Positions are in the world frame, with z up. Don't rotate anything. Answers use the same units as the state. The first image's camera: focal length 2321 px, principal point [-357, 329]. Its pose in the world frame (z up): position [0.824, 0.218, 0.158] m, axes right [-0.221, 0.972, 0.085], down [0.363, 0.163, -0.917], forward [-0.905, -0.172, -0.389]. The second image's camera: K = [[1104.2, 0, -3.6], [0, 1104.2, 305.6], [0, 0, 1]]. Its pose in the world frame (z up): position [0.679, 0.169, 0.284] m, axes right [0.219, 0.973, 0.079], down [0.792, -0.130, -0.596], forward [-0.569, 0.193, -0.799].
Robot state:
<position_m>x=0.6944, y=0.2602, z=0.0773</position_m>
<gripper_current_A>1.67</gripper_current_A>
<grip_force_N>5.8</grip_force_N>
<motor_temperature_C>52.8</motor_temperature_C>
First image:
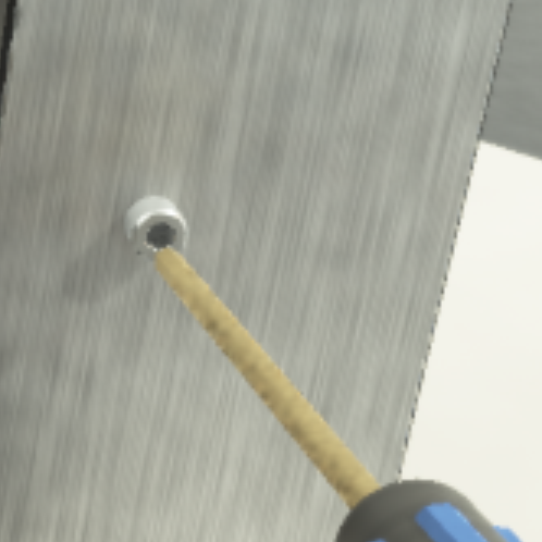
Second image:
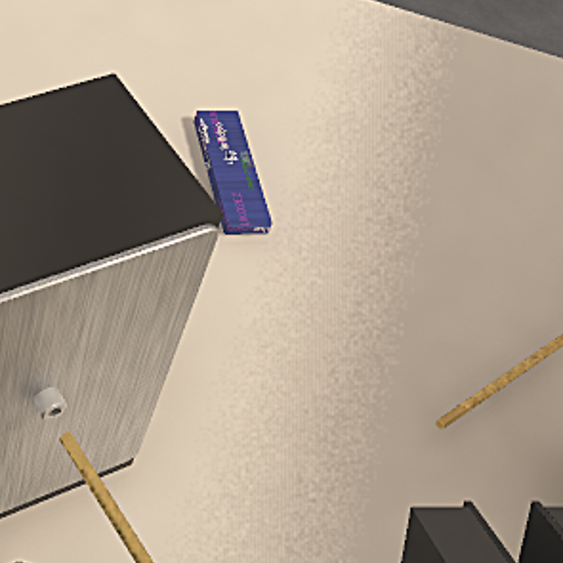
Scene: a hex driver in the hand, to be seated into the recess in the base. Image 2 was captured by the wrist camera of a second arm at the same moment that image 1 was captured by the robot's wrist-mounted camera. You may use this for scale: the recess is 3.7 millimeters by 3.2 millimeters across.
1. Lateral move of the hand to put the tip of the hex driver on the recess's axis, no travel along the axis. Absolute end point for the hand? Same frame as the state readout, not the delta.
x=0.6943, y=0.2607, z=0.0778

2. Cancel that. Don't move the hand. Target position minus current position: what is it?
x=0.0000, y=0.0000, z=0.0000

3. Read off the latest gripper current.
1.67 A
